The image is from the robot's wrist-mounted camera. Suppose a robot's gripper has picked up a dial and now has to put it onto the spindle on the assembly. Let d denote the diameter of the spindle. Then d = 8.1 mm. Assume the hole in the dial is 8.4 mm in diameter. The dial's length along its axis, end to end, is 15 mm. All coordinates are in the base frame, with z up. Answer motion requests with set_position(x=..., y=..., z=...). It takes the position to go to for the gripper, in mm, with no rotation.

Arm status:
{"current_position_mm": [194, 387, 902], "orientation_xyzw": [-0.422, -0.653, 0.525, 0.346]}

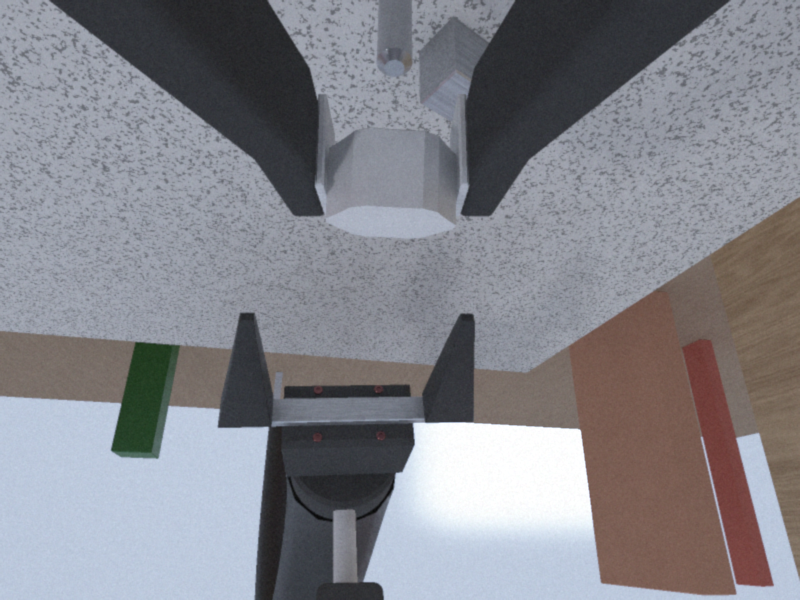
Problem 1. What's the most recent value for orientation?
[-0.422, -0.653, 0.525, 0.346]

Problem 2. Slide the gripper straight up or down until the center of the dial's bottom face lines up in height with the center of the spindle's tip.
set_position(x=194, y=387, z=878)
